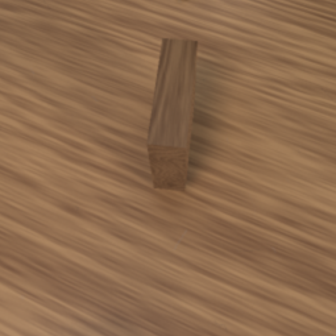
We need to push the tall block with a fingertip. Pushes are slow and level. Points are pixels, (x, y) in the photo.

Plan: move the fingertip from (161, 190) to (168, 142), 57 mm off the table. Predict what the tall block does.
It slides along with almost no turn.
